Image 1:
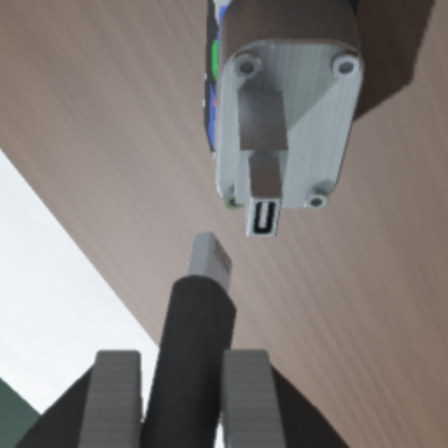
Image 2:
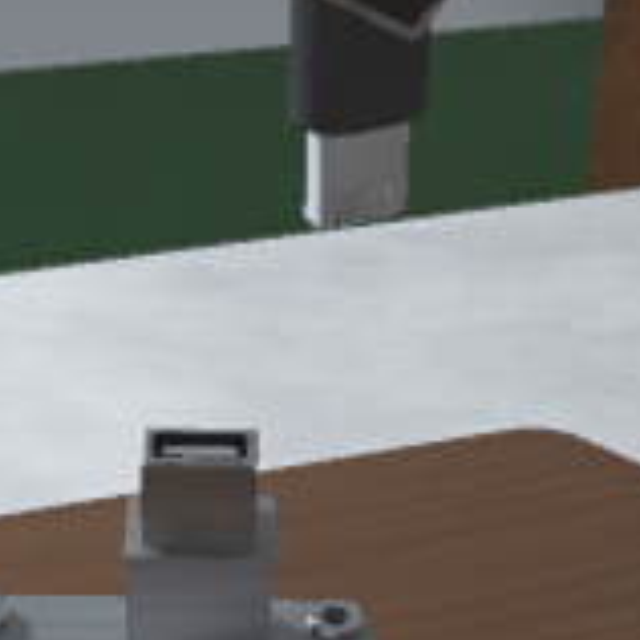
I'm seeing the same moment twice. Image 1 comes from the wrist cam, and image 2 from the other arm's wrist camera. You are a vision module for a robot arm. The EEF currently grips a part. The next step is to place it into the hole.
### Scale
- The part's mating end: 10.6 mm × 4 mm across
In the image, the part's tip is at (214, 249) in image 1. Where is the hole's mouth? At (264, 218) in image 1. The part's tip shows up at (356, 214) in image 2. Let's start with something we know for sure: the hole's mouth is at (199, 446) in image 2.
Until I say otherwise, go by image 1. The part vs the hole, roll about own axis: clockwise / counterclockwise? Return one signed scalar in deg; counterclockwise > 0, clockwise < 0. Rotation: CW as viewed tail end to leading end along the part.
26

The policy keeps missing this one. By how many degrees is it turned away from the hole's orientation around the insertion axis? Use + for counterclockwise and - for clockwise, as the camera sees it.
26°

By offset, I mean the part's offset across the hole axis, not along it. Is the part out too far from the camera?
No

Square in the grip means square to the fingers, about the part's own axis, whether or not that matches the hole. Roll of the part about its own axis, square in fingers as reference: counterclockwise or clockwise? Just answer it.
Counterclockwise

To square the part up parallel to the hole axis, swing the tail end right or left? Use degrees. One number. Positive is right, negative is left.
10

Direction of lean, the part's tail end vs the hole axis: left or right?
Left

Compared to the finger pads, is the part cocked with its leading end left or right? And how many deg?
Right, 10 degrees

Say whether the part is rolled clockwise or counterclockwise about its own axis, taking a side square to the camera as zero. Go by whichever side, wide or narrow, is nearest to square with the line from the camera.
Counterclockwise

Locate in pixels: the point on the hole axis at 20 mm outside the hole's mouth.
(269, 290)

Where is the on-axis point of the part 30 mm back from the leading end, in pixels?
(188, 389)

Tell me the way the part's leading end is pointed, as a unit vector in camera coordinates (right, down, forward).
[0.17, -0.85, 0.50]

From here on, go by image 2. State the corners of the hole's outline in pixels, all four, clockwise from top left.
(152, 432), (248, 433), (247, 460), (150, 458)

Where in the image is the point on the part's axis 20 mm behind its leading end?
(360, 29)

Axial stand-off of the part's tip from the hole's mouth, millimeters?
22.3 mm

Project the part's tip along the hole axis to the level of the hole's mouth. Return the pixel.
(345, 378)

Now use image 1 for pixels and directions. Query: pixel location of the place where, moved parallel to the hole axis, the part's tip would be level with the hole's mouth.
(211, 164)

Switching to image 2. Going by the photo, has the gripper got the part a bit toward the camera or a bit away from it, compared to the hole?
A bit away from the camera, 12.5 mm.

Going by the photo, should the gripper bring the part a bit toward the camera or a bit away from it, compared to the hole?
A bit toward the camera, 12.5 mm.

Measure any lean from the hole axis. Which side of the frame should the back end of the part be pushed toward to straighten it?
Right

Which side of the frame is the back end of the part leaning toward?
Left
